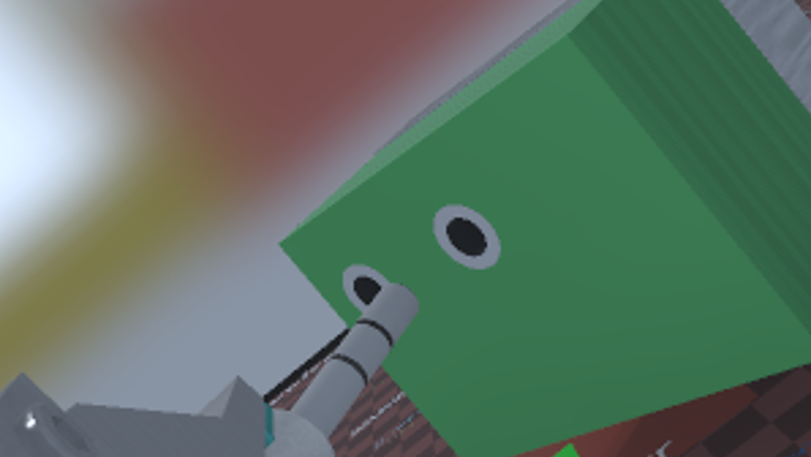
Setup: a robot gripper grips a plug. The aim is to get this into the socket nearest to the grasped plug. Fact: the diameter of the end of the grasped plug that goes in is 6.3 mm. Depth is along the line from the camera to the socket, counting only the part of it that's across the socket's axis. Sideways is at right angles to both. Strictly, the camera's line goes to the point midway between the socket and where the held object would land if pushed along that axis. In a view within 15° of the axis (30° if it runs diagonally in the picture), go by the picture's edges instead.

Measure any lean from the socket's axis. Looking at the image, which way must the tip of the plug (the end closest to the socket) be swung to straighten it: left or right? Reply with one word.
right
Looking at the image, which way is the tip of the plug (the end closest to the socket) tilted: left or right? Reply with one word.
left
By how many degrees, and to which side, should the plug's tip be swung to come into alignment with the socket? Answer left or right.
5.4 degrees, right
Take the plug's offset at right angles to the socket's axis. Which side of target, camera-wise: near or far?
Far.
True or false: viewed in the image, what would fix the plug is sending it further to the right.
True
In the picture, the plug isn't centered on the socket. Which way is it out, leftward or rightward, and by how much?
Leftward, 1.0 mm
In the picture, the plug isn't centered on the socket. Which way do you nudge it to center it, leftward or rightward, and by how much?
Rightward, 1.0 mm
